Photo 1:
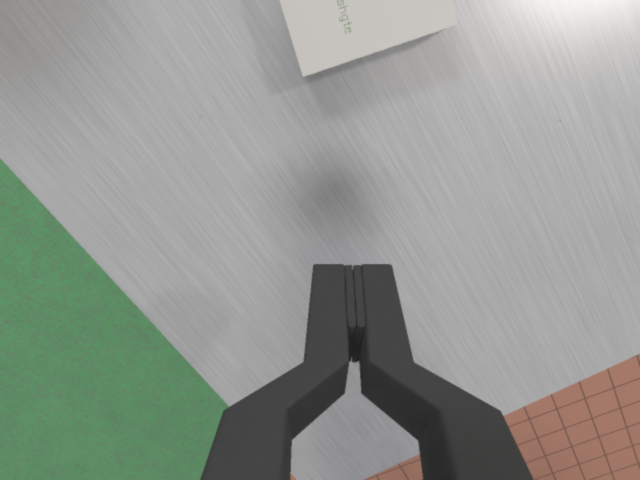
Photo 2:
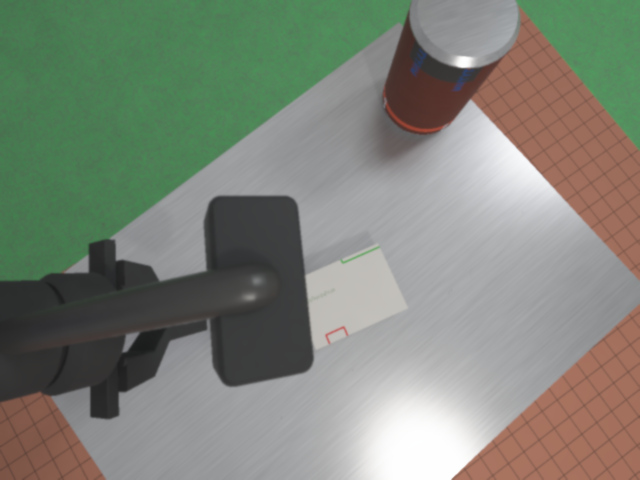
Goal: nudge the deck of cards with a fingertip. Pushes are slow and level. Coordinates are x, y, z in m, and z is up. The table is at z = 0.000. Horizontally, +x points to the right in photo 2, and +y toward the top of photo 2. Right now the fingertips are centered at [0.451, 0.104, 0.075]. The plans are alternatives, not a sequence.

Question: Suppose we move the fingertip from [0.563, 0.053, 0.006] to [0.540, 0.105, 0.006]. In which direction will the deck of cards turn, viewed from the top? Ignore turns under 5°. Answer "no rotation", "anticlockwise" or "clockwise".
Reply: clockwise

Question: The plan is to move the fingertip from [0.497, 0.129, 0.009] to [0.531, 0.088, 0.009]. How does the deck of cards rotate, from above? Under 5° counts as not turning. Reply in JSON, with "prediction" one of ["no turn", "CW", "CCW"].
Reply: {"prediction": "CCW"}

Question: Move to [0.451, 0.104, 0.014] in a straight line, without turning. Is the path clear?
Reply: Yes

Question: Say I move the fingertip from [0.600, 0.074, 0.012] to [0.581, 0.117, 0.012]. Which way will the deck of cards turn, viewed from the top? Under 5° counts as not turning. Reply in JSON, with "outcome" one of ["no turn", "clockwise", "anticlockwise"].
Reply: {"outcome": "anticlockwise"}

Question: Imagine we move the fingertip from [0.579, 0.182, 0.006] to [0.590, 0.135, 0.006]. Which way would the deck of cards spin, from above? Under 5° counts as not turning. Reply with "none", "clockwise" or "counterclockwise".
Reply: clockwise

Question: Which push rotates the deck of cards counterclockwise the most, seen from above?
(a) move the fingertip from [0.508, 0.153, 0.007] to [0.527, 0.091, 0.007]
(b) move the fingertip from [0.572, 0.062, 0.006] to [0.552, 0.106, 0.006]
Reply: (a)

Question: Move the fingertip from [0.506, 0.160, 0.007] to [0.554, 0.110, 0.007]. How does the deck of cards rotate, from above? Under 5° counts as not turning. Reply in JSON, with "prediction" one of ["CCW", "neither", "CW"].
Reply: {"prediction": "CCW"}

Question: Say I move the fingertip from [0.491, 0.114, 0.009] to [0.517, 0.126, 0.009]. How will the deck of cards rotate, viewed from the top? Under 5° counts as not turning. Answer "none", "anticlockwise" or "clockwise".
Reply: clockwise

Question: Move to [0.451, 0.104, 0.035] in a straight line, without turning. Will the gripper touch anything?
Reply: No
